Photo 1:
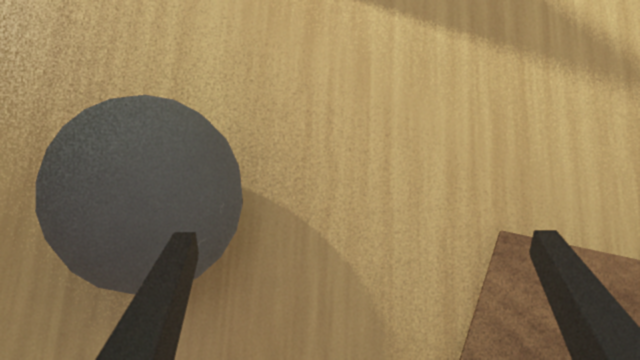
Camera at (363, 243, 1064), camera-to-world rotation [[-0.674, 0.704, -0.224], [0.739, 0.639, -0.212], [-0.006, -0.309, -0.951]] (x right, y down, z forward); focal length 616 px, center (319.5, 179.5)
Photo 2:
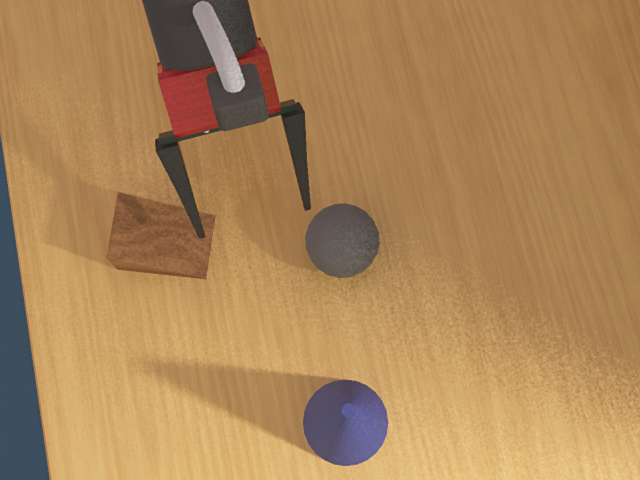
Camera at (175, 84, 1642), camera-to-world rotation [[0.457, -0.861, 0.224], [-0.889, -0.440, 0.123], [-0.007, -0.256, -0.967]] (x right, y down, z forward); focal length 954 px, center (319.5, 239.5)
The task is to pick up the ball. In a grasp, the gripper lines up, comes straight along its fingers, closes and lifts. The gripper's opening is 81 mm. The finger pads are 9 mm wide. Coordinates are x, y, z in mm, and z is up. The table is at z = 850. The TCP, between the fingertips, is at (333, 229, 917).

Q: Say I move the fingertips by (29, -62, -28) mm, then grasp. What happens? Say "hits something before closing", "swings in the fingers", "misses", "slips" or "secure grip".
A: secure grip

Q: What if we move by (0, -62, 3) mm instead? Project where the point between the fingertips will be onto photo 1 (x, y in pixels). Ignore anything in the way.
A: (183, 81)

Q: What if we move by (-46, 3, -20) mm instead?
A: (472, 150)
